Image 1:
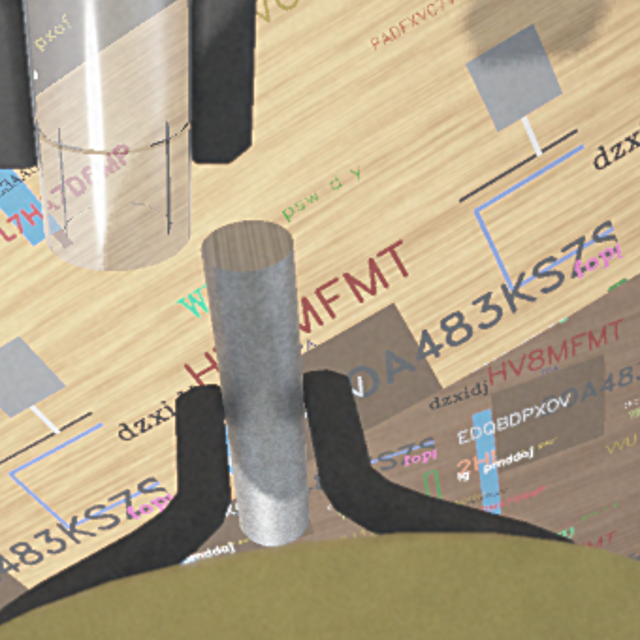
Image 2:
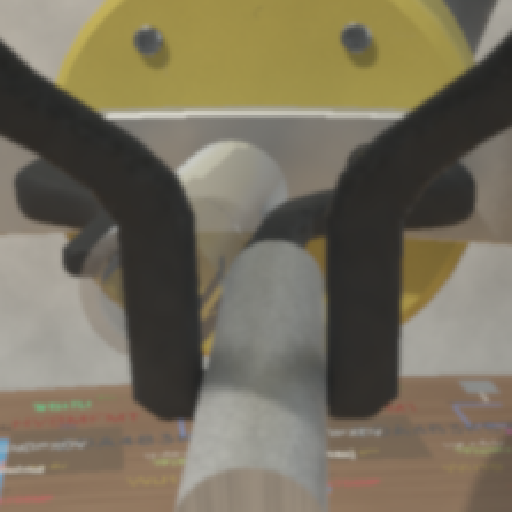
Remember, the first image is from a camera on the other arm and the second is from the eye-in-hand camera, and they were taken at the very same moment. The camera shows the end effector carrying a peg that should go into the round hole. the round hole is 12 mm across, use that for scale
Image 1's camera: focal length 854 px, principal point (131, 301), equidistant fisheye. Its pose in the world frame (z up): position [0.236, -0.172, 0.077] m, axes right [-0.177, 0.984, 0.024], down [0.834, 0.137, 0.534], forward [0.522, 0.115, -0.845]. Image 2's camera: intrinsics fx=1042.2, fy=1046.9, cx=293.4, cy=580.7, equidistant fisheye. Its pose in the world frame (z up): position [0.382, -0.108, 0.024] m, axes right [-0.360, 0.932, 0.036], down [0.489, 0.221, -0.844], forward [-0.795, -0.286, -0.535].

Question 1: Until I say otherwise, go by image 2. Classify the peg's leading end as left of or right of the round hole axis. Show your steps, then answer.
Tip at (274, 287), round hole at (149, 295)
Gap along the axis ≈ 1.1 mm
Pushed straight in, it lands at (276, 283)
Its miss has a component of 128.2 px right
Scale that way ≈ 8.73 px/mm
Offset = 128.2 / 8.73 = 14.7 mm
Answer: right
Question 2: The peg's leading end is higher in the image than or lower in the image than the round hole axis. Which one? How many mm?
higher, 2.0 mm
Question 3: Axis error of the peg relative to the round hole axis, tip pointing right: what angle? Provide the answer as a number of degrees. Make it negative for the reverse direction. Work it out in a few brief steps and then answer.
Tip at (274, 287)
30 mm back along its center line: (262, 408)
If it were straight, that would be at (212, 406)
The difference has a component of 49.1 px right
At about 11.71 px/mm, that's 49.1 / 11.71 = 4.2 mm
Its rear end leans asin(4.2 / 30) = 8° that way, so its tip points left
Answer: -8
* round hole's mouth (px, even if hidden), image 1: (118, 230)
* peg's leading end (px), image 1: (246, 244)
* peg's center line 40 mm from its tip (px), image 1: (270, 477)
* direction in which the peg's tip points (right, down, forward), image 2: [0.02, -0.59, 0.81]
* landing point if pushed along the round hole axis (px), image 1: (247, 236)
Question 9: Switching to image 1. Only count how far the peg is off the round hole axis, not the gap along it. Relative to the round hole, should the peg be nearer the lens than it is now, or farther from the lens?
Farther
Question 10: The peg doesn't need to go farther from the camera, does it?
Yes, it does.
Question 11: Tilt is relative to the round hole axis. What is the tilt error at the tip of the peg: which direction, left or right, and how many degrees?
Left, 8°
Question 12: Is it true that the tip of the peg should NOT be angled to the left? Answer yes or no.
yes
